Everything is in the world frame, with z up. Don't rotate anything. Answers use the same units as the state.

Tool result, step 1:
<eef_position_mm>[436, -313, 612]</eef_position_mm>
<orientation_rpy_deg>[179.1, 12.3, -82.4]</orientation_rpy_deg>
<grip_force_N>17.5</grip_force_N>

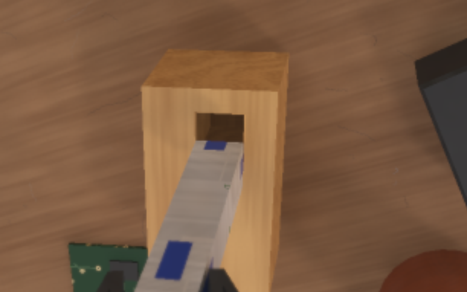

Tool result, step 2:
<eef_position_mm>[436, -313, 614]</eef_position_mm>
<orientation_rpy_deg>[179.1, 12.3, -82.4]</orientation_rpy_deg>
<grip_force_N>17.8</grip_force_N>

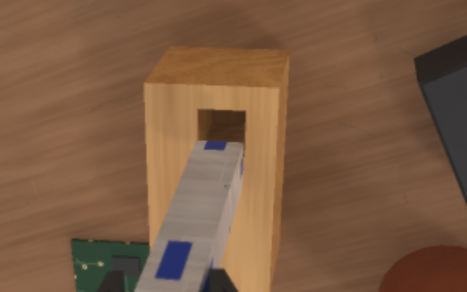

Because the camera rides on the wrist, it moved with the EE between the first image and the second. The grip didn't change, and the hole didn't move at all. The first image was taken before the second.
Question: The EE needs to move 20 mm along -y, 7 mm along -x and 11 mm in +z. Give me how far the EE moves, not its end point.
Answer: [-7, -20, 11]
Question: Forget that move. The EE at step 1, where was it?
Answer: [436, -313, 612]
